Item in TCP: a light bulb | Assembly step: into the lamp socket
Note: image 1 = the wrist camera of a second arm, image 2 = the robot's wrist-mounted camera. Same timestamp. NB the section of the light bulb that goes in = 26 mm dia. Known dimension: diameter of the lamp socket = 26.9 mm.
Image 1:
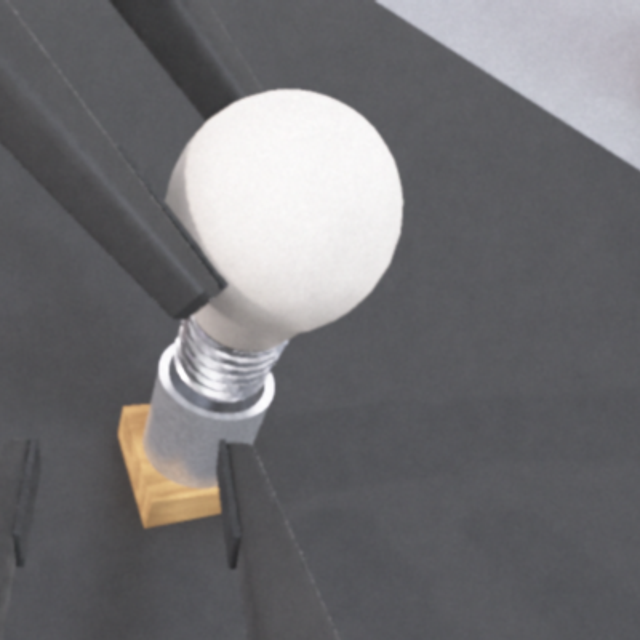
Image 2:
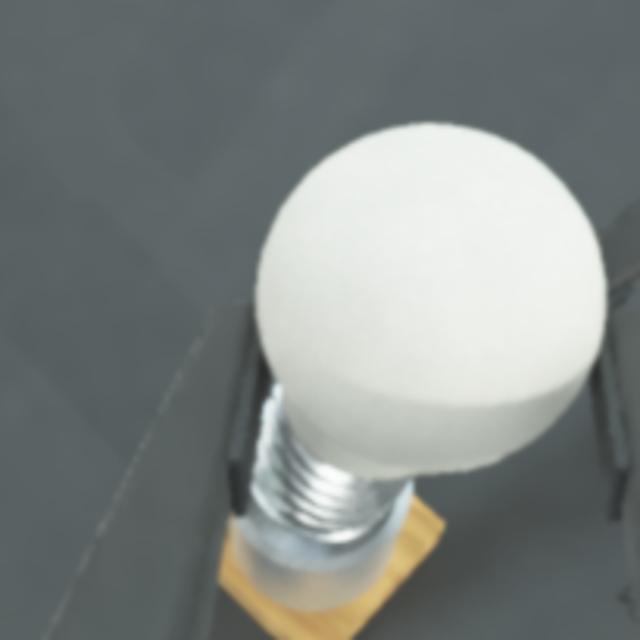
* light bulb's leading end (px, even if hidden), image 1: (221, 361)
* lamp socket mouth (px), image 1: (217, 376)
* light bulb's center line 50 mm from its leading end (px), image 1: (273, 233)
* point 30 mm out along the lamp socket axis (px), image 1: (245, 287)
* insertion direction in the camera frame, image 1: [-0.17, 0.64, 0.75]
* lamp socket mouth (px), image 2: (320, 480)
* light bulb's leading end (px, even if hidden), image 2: (320, 471)
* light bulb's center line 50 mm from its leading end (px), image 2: (420, 316)
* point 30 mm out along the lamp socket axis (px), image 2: (328, 417)
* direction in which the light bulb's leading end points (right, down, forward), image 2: [-0.37, 0.53, 0.76]
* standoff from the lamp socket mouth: 5.2 mm
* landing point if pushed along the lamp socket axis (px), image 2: (319, 481)
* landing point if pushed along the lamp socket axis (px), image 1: (216, 375)
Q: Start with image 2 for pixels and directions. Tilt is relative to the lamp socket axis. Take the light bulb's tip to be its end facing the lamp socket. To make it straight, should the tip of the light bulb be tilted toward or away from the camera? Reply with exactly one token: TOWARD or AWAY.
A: AWAY
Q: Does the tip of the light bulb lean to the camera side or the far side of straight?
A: It leans to the camera side, by 8°.
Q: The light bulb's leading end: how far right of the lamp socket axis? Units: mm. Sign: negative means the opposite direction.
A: -0.2
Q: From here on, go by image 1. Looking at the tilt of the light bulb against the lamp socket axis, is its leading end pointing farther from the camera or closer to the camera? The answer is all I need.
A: farther
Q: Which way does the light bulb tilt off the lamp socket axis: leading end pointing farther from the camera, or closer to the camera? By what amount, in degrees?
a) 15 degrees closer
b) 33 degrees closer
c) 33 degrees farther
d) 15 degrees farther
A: d
